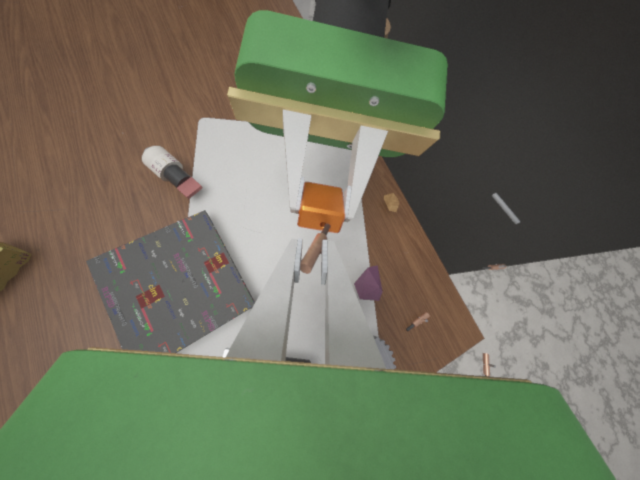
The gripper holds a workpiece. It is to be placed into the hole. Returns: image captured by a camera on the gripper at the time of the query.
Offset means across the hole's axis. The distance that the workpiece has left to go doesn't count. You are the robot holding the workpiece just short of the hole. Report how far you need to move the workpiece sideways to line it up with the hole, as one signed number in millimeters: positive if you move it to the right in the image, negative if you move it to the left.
-3 mm
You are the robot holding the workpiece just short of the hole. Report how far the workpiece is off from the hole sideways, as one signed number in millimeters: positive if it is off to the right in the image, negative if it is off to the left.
+3 mm
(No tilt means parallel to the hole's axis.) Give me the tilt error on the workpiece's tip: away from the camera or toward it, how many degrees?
Away from the camera, 2°
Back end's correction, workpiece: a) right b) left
a
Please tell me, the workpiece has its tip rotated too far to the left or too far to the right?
Too far to the right.
